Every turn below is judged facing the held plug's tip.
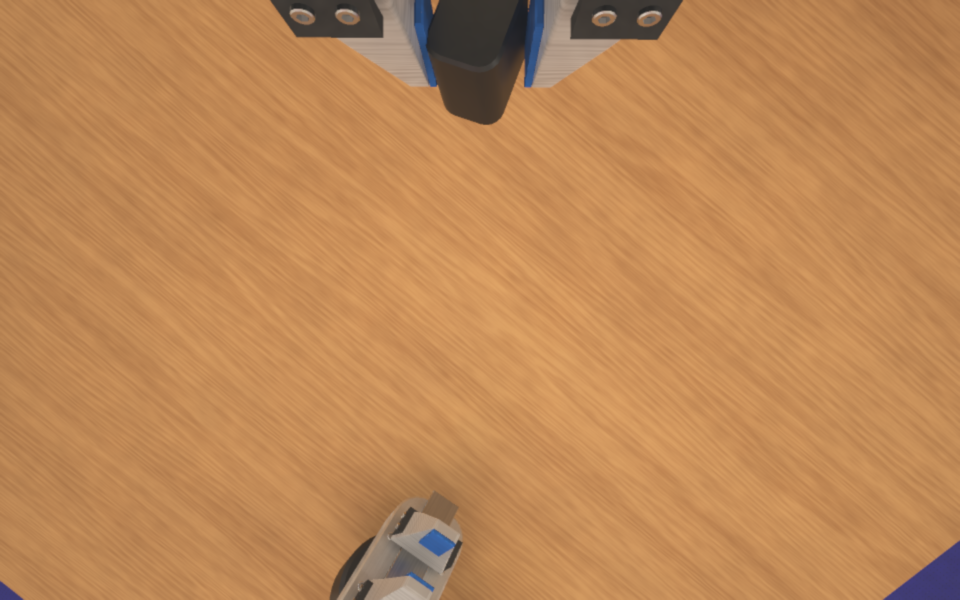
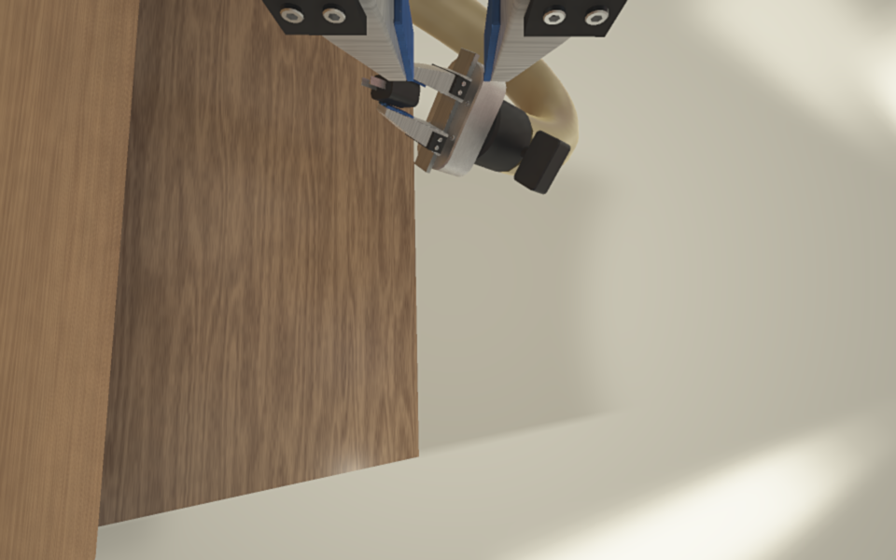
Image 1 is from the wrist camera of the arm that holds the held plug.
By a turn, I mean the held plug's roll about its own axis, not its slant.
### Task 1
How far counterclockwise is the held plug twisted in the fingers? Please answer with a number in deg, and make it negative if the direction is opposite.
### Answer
20
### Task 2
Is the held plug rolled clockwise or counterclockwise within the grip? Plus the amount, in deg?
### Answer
counterclockwise, 20°
